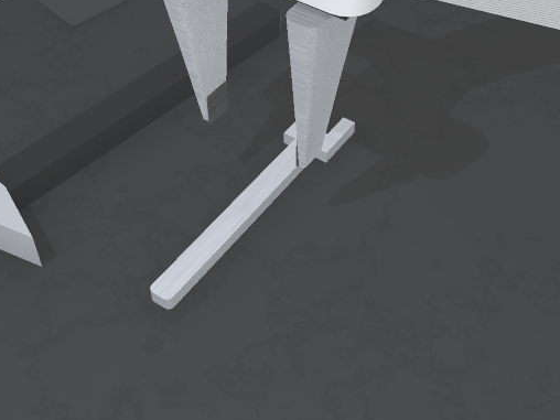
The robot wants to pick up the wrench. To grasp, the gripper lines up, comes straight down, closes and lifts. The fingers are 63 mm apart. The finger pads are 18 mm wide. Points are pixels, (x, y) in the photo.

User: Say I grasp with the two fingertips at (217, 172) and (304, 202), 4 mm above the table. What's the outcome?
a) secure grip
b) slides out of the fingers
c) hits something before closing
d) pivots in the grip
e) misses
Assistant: a
